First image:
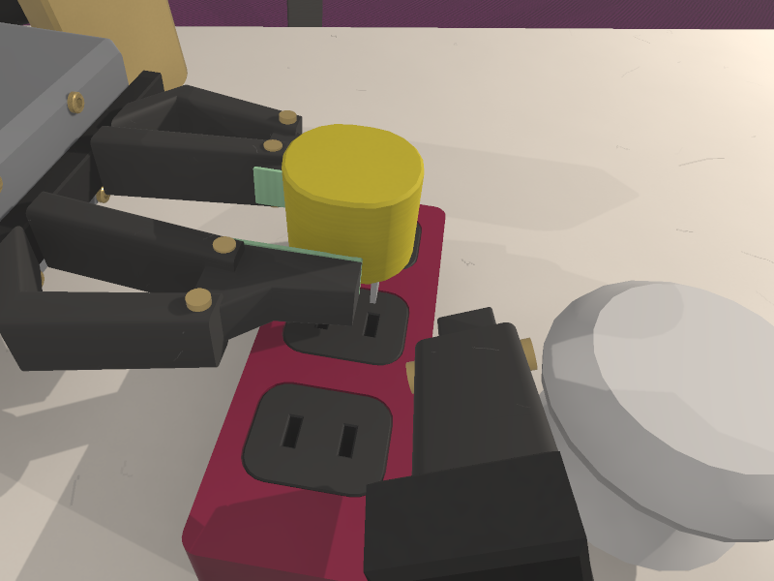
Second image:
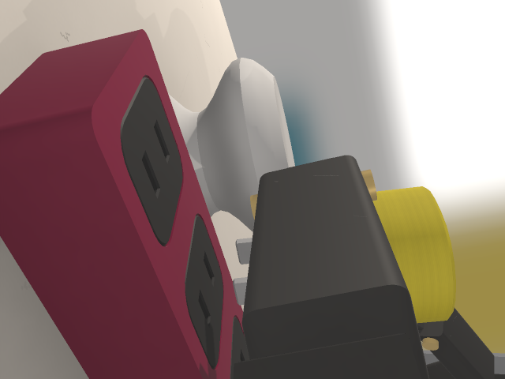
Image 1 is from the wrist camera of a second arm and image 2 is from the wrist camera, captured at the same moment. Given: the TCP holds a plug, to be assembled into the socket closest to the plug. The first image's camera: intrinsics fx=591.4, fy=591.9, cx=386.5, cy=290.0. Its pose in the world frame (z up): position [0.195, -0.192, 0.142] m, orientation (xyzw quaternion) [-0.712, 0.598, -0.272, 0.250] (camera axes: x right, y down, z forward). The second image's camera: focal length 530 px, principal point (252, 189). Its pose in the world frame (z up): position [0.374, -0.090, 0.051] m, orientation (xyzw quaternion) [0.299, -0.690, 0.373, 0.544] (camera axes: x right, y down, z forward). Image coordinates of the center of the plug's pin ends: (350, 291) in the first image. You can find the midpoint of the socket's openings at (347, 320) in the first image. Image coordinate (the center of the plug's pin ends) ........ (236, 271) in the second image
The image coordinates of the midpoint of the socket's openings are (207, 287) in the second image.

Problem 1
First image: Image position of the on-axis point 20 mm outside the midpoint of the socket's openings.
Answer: (351, 267)
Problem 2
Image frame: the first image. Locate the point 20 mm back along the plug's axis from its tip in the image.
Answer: (351, 237)
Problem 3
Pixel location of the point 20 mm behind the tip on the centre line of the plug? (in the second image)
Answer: (328, 262)
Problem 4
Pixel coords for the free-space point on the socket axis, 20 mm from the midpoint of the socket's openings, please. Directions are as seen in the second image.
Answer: (294, 272)
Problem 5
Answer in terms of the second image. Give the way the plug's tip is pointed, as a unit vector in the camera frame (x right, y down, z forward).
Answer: [-0.99, 0.11, 0.09]
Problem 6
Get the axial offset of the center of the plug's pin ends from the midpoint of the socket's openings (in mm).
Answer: 7.7
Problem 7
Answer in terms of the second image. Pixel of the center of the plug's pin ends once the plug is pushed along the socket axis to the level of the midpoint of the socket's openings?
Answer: (202, 277)
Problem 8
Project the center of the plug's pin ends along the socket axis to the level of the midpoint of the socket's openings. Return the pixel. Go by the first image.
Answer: (348, 310)
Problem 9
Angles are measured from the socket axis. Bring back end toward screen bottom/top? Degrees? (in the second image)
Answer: Toward screen top, 4.1°
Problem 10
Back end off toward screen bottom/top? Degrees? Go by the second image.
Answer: Toward screen bottom, 4.1°
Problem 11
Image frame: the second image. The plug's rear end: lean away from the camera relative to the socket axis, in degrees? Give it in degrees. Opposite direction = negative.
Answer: 2.8
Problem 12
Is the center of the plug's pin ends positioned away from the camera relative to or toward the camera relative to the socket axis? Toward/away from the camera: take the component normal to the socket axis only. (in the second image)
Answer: toward
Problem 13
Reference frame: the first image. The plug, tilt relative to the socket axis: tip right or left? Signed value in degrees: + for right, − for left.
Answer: 1.3
